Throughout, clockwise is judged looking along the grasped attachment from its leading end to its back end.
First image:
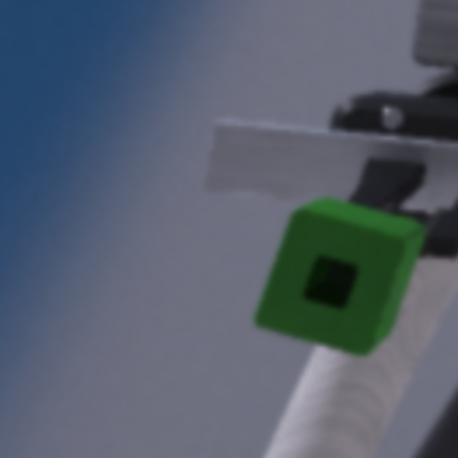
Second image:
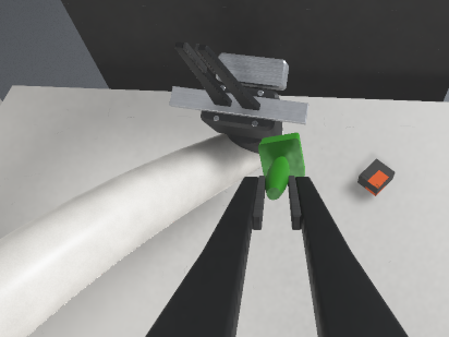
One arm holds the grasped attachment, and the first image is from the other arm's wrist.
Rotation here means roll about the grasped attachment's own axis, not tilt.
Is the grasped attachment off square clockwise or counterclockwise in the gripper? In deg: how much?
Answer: clockwise, 10.5°
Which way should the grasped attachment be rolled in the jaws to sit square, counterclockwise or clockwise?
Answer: counterclockwise
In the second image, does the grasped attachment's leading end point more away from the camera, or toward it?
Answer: away
